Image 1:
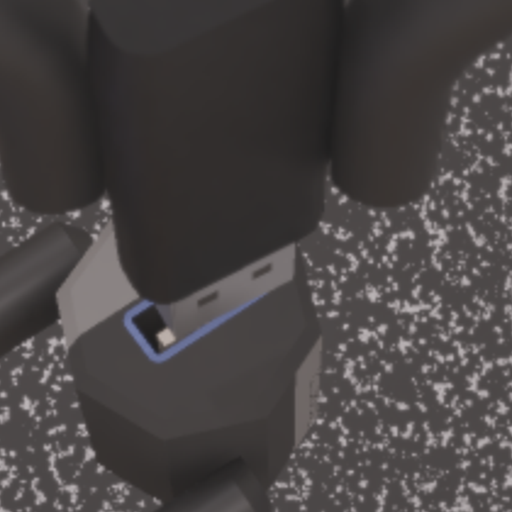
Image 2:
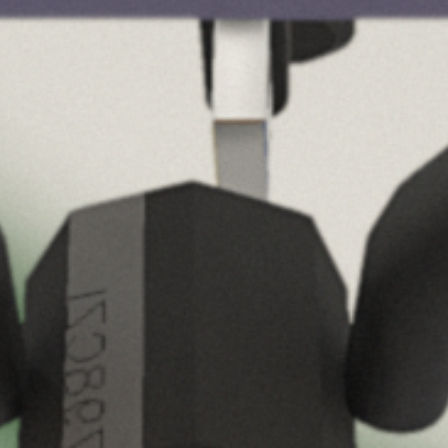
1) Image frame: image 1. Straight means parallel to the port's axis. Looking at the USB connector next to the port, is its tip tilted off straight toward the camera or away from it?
Its tip is tilted off away from the camera.
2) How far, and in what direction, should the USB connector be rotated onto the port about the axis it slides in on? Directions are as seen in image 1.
6.1 degrees counterclockwise
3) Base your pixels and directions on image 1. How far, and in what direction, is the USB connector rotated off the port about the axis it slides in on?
6.1 degrees clockwise
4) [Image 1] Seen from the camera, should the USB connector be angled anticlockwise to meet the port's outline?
Yes
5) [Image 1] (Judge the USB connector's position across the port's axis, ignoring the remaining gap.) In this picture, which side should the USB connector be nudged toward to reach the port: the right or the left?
It should be nudged toward the left.
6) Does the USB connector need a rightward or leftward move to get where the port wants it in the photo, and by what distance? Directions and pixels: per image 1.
Leftward, 2.5 mm
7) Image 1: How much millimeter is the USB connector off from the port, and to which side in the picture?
2.5 mm to the right
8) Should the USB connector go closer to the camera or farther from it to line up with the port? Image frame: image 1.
Farther
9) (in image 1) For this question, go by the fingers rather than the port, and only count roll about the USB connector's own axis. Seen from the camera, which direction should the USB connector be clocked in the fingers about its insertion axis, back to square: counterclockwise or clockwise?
clockwise
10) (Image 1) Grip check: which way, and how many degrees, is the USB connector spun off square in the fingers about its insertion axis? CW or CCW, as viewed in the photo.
CCW 27.6°
